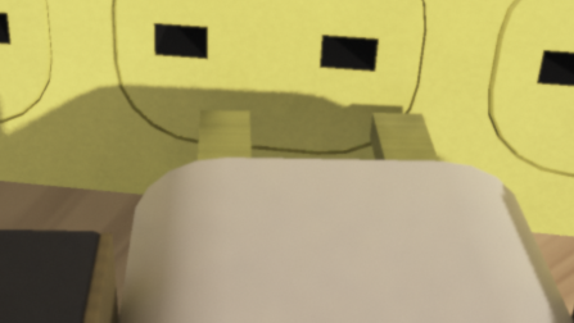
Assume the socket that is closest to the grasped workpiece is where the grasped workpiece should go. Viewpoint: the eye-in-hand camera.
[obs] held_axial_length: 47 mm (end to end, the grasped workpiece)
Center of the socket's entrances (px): (263,47)
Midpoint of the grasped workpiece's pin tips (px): (309,122)
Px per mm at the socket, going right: 7.7
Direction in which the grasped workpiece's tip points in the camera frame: [0.02, -0.46, 0.89]
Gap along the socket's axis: 4 mm
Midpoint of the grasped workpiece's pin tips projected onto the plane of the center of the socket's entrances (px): (310,104)
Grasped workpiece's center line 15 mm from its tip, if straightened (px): (307,198)
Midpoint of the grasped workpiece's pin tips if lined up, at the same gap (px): (261,62)

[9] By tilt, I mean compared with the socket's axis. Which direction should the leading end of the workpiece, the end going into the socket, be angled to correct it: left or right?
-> right

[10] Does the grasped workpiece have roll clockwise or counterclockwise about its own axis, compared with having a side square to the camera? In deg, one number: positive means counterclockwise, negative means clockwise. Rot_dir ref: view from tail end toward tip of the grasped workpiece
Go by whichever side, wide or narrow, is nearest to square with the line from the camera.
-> -10.2

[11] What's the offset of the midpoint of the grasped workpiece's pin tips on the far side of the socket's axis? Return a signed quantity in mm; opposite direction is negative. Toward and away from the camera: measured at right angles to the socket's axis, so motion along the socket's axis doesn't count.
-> 8

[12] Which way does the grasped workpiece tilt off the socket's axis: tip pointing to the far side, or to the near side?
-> Near side

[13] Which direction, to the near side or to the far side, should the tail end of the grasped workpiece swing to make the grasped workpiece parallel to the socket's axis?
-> Near side

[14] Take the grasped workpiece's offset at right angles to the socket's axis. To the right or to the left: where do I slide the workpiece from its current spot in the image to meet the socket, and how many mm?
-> To the left, 7 mm

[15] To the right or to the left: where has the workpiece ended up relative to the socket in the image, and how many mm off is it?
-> To the right, 7 mm
